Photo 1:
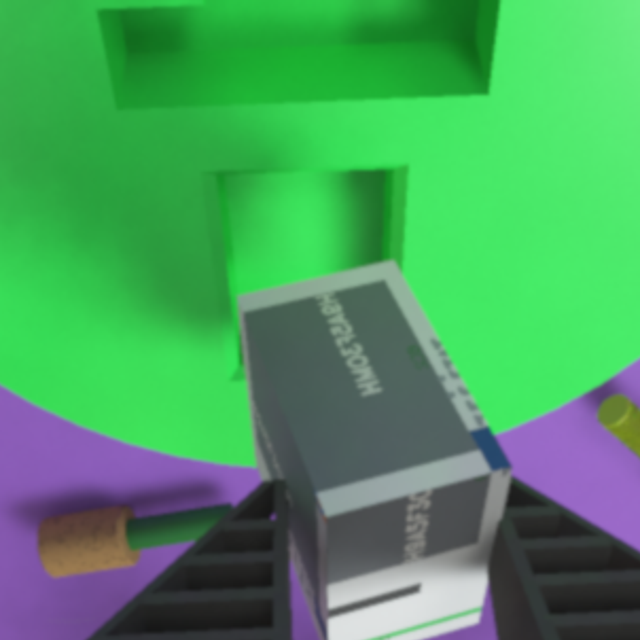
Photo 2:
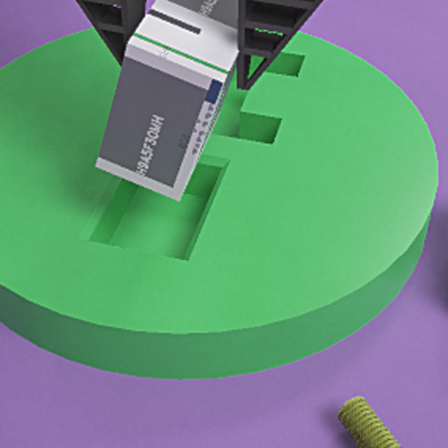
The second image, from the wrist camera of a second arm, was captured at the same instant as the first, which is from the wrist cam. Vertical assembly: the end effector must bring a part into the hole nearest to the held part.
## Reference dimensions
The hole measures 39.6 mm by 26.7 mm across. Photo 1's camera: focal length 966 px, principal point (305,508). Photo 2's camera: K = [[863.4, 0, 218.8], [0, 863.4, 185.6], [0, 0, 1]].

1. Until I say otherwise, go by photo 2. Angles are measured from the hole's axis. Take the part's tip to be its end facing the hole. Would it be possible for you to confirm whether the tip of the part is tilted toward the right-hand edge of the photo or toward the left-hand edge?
It is tilted toward the left-hand edge.
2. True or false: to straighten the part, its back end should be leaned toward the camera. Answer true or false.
false
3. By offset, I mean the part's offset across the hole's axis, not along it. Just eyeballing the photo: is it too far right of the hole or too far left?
It's too far right.
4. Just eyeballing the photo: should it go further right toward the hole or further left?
It should go further left.
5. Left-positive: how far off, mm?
-1 mm
